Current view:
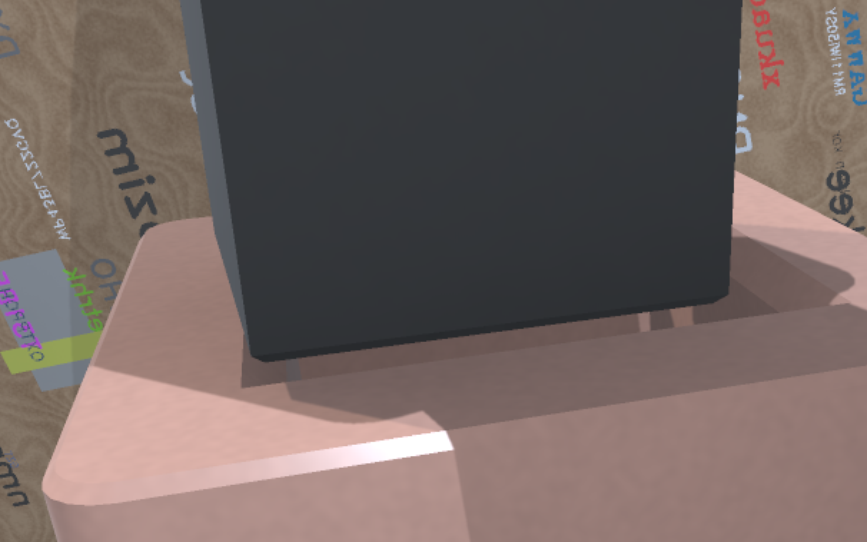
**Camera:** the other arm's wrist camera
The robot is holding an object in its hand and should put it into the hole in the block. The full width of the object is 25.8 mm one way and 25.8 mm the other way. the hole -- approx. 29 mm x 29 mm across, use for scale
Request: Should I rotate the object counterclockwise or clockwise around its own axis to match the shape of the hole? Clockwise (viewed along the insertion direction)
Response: clockwise
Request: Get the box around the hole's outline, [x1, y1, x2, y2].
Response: [276, 190, 803, 368]
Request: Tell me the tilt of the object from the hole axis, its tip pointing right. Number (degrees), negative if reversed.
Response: -2
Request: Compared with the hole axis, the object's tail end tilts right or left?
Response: right
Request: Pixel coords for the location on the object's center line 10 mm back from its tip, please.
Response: [435, 105]
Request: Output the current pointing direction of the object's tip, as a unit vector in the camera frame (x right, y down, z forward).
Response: [0.01, 0.91, 0.41]
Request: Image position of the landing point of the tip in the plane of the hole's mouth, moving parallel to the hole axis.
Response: [447, 281]
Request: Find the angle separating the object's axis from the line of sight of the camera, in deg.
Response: 74 degrees
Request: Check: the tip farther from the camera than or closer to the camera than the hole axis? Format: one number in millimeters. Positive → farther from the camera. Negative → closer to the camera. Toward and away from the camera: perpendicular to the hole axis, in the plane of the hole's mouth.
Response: -3.7
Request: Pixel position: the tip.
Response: [446, 270]
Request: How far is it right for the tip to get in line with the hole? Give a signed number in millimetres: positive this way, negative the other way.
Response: 3.8
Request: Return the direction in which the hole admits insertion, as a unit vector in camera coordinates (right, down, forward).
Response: [0.05, 0.91, 0.42]
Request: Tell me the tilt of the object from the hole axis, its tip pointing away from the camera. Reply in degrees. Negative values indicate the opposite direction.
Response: -1
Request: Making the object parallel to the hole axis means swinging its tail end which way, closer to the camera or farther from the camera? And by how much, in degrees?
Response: closer, 1 degree
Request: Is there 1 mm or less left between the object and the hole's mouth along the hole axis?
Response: yes
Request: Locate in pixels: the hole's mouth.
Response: [504, 259]
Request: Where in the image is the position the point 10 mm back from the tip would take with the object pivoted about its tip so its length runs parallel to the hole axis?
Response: [428, 105]
